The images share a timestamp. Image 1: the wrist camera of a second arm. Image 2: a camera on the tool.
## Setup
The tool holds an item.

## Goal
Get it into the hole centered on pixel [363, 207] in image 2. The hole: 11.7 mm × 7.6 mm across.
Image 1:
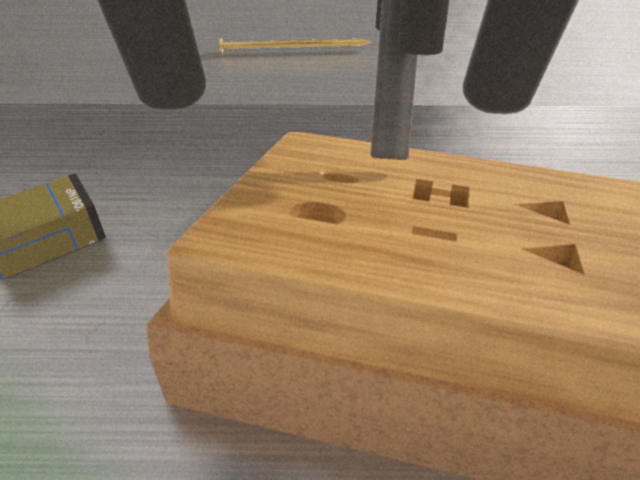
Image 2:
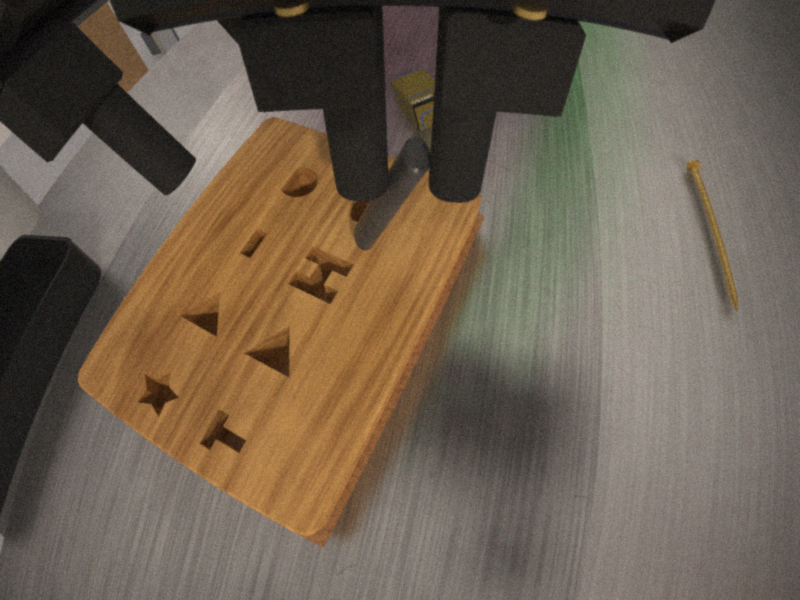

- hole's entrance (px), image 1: (340, 176)
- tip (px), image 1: (389, 159)
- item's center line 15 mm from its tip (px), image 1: (393, 105)
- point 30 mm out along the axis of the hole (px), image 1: (350, 70)
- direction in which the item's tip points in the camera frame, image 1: [-0.06, 0.98, 0.17]
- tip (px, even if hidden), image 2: (364, 235)
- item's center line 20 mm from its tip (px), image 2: (385, 202)
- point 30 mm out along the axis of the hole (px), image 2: (361, 146)
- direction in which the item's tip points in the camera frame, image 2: [-0.35, 0.33, 0.87]
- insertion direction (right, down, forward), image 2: [-0.05, 0.41, 0.91]
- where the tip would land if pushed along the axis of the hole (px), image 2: (364, 243)
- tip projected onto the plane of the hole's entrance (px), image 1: (387, 174)
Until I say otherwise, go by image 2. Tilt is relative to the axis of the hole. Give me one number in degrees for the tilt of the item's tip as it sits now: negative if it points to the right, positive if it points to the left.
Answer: +18°
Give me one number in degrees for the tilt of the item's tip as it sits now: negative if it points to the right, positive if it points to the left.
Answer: +18°
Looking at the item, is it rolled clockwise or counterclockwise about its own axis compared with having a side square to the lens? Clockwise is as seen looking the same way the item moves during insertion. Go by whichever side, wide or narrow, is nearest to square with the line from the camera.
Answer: counterclockwise
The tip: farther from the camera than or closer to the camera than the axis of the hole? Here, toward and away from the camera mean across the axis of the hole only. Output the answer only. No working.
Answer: closer
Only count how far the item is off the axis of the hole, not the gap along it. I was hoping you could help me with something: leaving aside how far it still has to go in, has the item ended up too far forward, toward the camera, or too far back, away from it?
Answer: forward
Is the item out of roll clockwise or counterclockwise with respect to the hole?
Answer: counterclockwise
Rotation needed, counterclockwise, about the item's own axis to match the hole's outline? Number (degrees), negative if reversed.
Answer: -24
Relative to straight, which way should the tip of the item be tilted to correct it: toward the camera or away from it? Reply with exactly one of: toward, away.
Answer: toward
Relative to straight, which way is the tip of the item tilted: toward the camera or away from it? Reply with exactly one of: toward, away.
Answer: away
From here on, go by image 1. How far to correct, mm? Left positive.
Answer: 13 mm
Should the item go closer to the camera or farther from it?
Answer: Closer
